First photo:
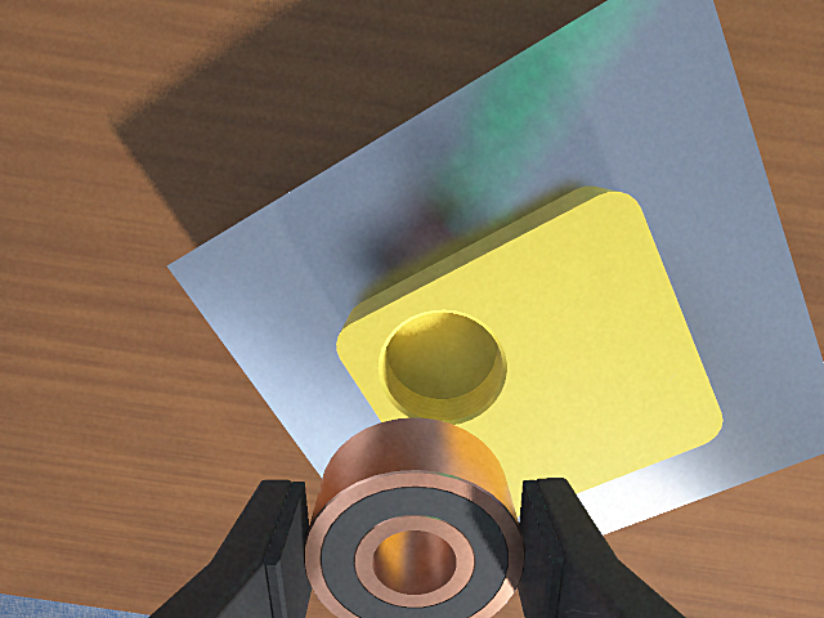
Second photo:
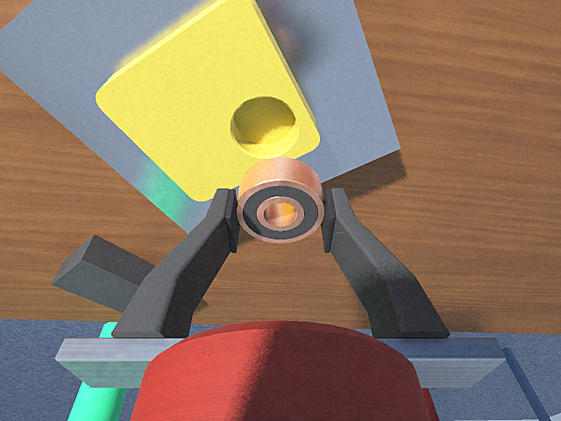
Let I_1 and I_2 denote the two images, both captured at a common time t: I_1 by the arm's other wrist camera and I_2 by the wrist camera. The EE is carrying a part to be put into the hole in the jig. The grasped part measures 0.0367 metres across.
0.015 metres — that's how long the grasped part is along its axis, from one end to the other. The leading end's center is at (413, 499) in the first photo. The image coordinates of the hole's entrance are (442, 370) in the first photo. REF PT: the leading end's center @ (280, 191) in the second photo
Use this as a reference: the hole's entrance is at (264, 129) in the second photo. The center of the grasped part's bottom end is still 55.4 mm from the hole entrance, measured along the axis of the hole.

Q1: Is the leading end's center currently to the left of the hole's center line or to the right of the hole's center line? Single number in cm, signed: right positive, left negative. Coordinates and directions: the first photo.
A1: -0.66
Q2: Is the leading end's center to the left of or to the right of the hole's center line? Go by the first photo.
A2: left
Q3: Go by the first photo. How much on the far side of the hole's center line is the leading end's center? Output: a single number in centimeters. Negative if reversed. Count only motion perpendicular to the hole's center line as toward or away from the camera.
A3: 0.01
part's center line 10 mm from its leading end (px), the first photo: (414, 540)
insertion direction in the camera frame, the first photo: [0.04, -0.33, 0.94]
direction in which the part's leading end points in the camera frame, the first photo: [0.00, -0.33, 0.95]
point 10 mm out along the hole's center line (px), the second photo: (264, 138)
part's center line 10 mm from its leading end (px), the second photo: (280, 206)
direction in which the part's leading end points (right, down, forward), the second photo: [0.00, -0.69, 0.72]
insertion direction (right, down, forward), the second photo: [-0.04, -0.69, 0.72]
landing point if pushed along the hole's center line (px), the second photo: (276, 129)
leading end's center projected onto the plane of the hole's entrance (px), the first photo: (420, 370)
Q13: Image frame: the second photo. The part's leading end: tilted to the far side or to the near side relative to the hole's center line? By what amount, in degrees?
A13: 0°
